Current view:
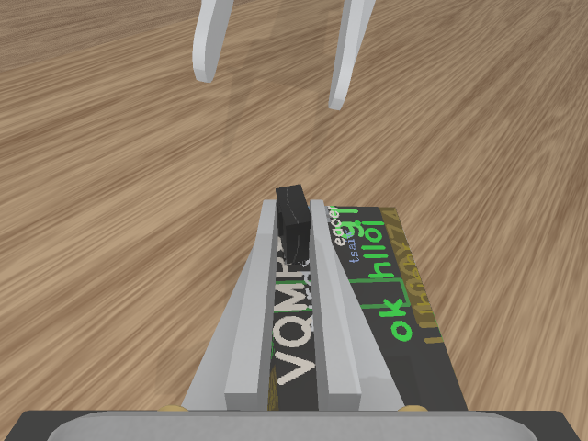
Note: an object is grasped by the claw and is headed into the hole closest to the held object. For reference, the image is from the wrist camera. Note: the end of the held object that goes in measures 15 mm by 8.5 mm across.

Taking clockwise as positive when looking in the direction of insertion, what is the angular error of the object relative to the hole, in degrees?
-7°
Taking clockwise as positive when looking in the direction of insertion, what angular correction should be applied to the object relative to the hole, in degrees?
7°
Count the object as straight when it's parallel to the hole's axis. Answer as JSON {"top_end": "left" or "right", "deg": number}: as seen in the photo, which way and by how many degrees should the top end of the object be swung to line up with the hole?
{"top_end": "right", "deg": 10}
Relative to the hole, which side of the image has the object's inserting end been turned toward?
Right
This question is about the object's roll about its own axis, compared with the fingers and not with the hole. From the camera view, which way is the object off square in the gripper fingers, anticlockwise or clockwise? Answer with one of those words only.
anticlockwise
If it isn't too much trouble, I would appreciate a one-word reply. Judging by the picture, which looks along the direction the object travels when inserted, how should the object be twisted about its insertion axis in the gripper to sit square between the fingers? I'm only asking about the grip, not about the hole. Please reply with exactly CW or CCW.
CW
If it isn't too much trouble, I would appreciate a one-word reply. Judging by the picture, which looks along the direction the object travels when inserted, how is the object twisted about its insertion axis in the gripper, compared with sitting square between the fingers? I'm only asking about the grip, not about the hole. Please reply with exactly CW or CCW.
CCW
